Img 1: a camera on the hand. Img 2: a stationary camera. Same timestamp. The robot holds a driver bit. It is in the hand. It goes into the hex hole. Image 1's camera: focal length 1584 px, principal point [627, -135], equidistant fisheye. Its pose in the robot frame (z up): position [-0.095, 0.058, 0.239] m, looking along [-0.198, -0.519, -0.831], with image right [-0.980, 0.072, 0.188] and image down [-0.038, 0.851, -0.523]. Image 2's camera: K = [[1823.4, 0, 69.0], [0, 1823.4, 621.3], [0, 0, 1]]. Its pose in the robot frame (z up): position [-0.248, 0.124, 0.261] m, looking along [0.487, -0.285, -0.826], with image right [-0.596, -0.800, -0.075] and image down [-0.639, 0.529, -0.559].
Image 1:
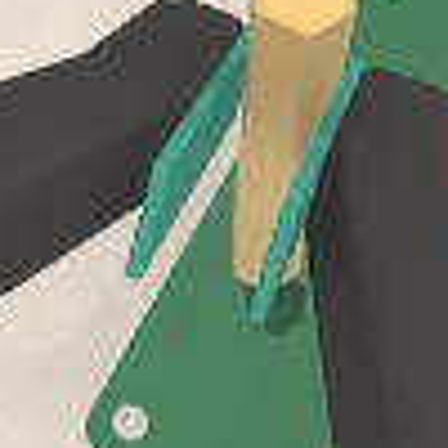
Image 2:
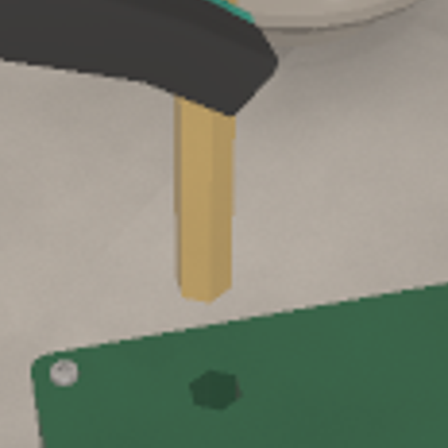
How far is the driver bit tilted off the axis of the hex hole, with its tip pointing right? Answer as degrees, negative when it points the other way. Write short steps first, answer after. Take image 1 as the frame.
Tip at [265, 258]
50 mm back along its center line: [286, 105]
If it were straight, that would be at [255, 91]
The difference has a component of 30.9 px right
At about 11.04 px/mm, that's 30.9 / 11.04 = 2.8 mm
Its tail end leans asin(2.8 / 50) = 3° that way, so its tip points left
Final answer: -3
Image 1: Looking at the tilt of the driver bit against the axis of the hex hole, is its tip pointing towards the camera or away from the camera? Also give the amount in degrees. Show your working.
If it were straight, the driver bit would be seen about 17° from end-on
It's seen about 16° from end-on
Its tail end leans 17 - 16 = 1° towards the camera, so its tip points away from the camera
Final answer: Away, 1°
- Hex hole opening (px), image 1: [275, 303]
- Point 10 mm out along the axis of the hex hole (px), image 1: [274, 282]
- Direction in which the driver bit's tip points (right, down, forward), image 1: [-0.25, 0.50, 0.83]
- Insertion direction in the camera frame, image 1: [-0.19, 0.52, 0.83]
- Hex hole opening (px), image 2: [215, 390]
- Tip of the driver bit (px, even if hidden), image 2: [203, 284]
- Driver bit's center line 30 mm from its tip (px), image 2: [203, 141]
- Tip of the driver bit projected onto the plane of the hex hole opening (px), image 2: [205, 391]
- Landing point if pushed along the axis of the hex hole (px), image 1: [269, 313]
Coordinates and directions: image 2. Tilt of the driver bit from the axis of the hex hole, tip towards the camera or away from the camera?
Away
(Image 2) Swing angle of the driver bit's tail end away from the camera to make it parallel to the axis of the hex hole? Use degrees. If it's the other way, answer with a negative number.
+3
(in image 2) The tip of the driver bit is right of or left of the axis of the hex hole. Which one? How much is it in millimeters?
Left, 1.7 mm
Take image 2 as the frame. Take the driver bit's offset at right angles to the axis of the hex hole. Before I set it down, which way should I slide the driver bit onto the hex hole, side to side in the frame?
Right
